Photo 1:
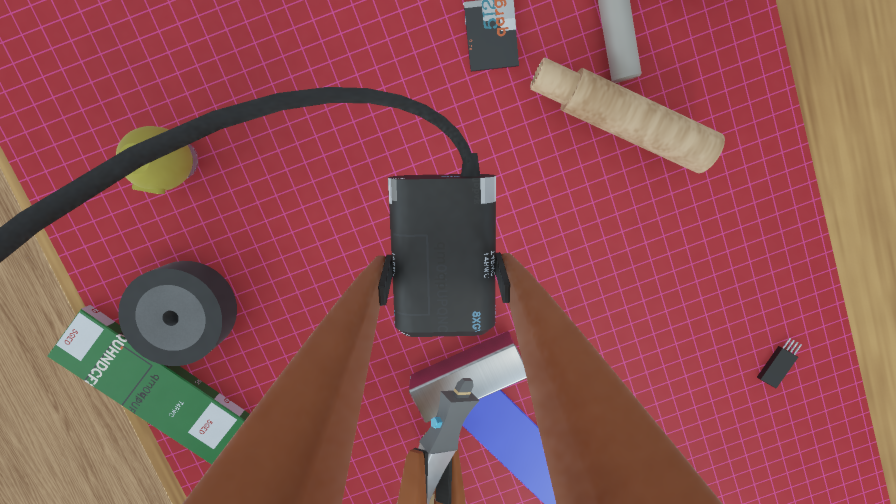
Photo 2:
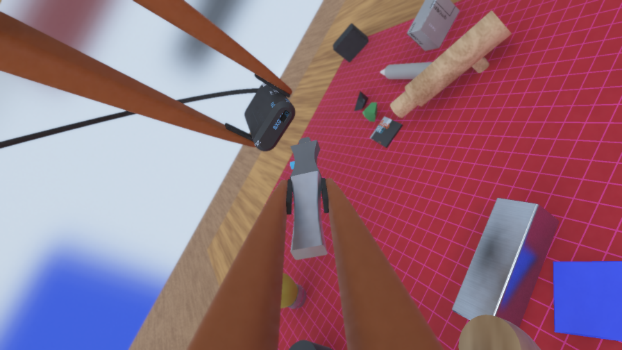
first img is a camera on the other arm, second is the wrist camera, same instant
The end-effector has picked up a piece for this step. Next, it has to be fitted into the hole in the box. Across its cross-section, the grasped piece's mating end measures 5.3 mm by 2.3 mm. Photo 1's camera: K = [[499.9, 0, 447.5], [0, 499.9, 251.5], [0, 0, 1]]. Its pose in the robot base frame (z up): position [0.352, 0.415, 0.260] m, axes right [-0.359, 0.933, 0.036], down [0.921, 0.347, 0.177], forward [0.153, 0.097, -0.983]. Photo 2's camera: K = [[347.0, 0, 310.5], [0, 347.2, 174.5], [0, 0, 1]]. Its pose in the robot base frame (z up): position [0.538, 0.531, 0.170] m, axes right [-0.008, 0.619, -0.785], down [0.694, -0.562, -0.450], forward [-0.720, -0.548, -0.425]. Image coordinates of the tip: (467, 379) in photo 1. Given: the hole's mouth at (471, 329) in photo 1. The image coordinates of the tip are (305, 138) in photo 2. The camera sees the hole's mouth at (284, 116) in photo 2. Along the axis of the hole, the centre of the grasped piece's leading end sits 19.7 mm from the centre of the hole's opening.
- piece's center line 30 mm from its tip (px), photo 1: (433, 457)
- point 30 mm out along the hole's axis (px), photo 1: (472, 420)
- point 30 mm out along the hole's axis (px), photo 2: (299, 138)
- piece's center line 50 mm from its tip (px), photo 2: (308, 228)
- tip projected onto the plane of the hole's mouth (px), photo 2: (294, 124)
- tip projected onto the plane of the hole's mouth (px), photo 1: (467, 320)
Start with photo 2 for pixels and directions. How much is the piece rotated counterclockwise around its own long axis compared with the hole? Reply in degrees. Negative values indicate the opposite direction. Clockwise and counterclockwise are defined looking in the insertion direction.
-36
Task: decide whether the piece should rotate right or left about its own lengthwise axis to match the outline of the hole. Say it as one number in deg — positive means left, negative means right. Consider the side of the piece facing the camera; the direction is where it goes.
36
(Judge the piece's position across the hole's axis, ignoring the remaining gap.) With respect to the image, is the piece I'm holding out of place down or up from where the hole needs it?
down
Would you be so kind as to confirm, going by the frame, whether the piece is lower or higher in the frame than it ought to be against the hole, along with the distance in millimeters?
Lower, 4.8 mm
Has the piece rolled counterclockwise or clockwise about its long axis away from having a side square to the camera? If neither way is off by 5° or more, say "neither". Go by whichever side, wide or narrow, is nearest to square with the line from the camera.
counterclockwise
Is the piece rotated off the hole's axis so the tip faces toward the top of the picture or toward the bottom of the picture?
up
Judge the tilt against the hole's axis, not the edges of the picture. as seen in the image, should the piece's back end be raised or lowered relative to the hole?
it should be raised.
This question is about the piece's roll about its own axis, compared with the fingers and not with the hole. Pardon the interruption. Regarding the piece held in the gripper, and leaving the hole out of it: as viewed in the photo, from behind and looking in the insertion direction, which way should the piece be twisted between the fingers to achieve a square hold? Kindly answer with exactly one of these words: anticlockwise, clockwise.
clockwise
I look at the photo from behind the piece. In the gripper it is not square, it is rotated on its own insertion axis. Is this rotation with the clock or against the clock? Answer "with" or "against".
against
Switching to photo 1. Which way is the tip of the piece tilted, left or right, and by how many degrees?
Right, 22 degrees
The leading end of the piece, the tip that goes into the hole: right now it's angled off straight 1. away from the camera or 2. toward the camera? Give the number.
1
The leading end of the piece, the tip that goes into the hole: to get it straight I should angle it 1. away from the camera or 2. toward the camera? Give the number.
2
